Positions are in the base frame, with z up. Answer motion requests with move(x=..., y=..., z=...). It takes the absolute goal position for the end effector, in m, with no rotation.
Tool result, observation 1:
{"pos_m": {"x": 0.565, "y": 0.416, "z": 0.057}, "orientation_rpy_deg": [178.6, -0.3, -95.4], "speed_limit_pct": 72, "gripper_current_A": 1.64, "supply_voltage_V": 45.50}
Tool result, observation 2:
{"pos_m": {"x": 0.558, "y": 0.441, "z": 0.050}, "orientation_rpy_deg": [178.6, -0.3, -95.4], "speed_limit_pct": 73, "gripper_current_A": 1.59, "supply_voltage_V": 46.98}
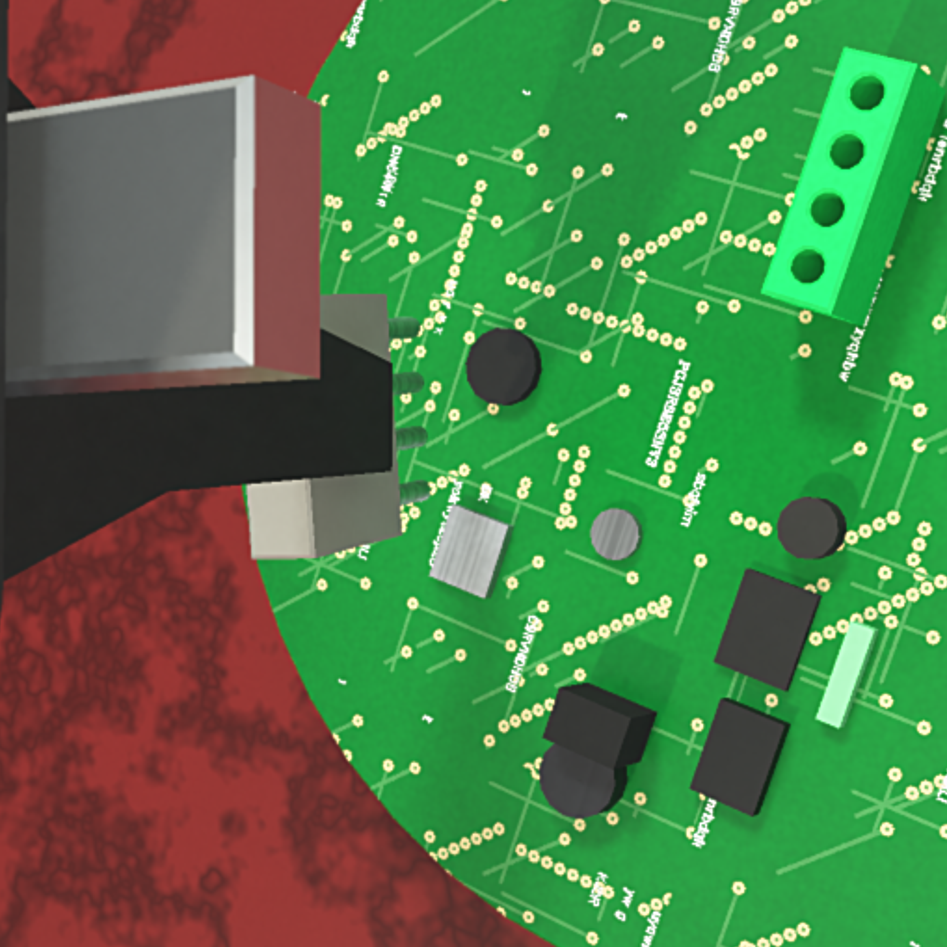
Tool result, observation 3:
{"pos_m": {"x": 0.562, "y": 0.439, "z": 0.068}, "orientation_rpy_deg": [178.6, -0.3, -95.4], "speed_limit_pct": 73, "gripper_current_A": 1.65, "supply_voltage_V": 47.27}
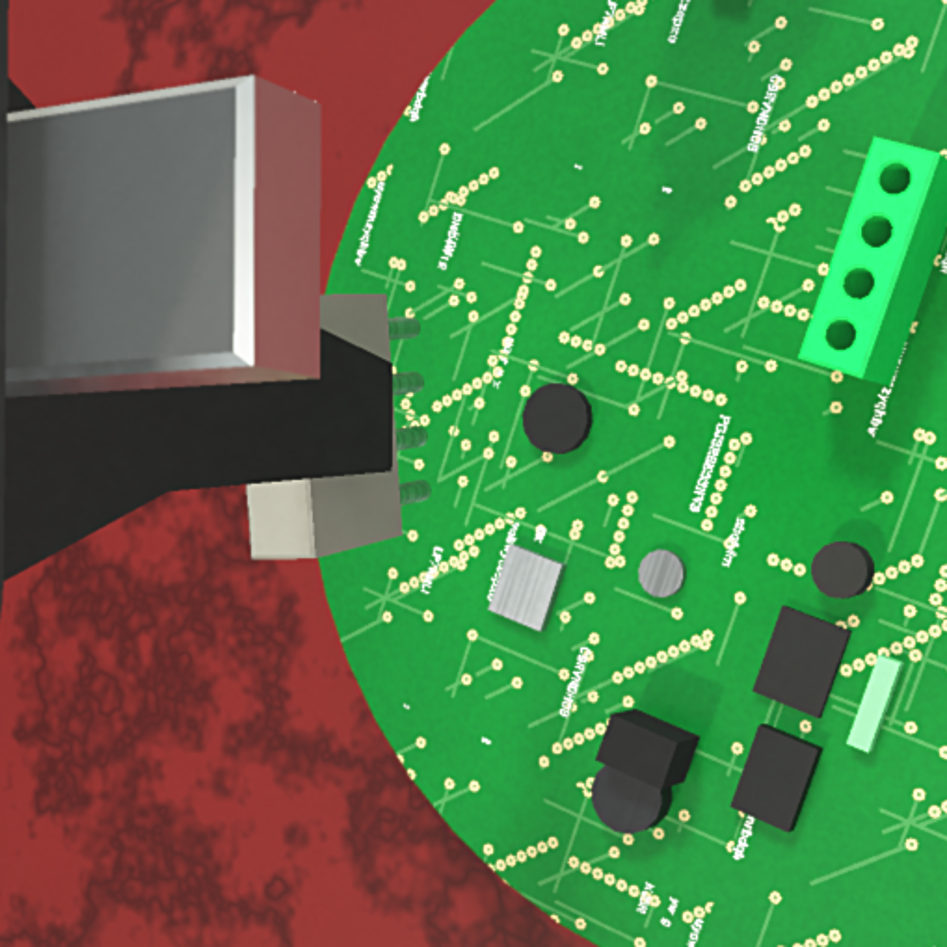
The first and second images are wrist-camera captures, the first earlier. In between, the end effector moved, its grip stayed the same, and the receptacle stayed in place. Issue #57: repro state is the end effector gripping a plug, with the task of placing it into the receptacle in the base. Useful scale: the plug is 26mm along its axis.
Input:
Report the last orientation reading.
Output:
[178.6, -0.3, -95.4]
